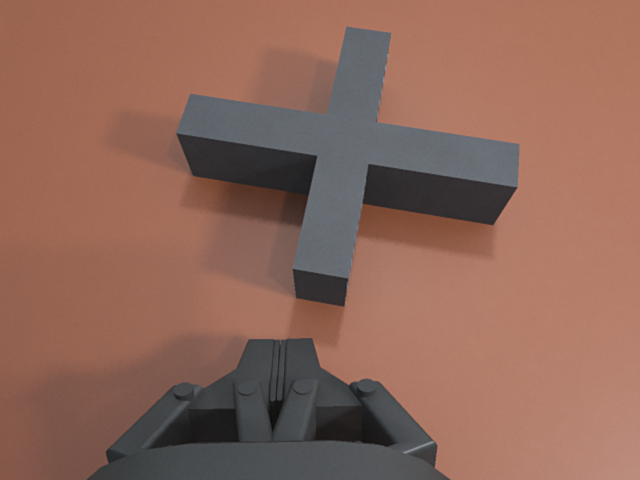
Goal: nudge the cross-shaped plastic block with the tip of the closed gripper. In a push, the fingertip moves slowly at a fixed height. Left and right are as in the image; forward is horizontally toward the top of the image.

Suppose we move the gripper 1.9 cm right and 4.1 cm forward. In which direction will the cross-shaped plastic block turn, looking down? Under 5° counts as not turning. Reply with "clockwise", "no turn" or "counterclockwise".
counterclockwise

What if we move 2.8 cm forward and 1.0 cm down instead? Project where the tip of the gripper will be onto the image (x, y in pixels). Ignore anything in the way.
(286, 280)

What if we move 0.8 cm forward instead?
(282, 332)
